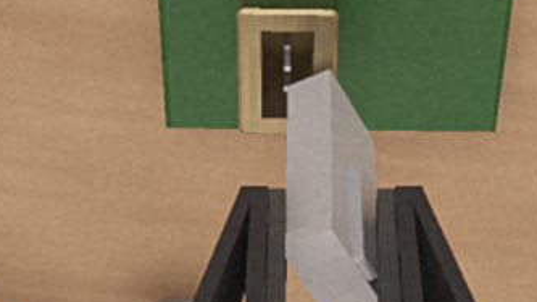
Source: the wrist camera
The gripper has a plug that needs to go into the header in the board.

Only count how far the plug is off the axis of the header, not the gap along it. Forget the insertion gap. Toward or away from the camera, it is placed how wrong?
Too far away from the camera

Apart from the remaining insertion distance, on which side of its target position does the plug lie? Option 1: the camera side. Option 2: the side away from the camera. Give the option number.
2

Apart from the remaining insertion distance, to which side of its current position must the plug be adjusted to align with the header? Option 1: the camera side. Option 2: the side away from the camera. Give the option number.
1

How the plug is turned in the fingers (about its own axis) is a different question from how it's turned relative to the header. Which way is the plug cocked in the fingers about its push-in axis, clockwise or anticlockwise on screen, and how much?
anticlockwise, 27.0°

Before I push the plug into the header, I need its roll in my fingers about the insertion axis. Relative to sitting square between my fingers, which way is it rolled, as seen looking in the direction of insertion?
Counterclockwise

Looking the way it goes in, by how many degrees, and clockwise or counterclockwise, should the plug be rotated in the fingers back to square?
It should be rotated 27.0° clockwise back to square.

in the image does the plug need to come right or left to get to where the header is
left

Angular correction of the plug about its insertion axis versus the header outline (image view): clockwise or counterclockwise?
clockwise

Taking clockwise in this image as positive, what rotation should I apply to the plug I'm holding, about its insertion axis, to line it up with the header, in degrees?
+28.1°
